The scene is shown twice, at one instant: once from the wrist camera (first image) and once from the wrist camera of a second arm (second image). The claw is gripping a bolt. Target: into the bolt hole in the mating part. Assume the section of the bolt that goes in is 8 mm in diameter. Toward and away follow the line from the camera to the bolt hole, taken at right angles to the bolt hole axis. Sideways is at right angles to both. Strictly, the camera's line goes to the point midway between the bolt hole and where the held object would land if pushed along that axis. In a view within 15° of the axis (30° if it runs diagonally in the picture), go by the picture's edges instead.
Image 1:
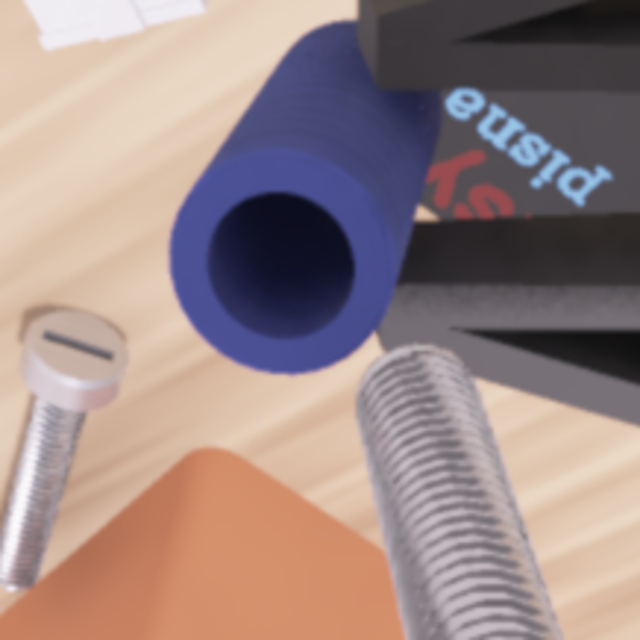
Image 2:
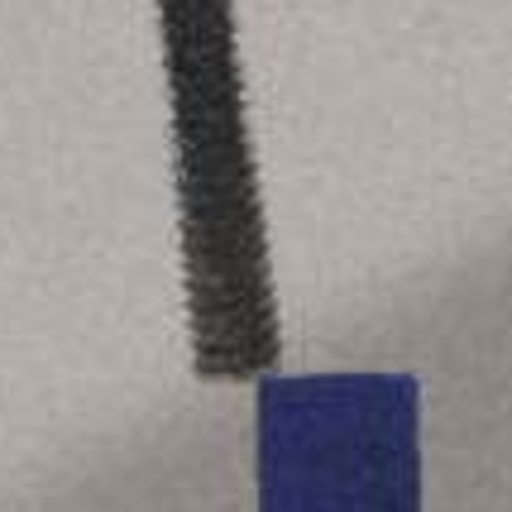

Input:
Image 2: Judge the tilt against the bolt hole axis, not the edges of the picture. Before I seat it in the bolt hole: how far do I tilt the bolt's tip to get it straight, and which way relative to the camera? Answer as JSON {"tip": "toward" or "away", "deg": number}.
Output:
{"tip": "toward", "deg": 10}
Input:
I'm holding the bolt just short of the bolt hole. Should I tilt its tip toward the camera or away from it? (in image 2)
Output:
Toward the camera.
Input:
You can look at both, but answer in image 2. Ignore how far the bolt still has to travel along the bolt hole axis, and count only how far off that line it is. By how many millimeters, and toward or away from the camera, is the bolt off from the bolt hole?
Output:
8.3 mm toward the camera.
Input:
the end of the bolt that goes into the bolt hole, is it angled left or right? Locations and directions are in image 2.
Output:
right
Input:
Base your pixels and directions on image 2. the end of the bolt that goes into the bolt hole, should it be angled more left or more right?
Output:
left
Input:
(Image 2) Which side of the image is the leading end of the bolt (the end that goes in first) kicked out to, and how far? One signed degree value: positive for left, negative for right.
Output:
-6°
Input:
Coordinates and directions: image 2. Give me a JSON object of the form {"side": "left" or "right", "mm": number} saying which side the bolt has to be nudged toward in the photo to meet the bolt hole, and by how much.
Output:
{"side": "right", "mm": 8.0}
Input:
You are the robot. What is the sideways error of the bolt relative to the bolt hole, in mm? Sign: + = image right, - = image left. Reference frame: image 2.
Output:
-8.0 mm
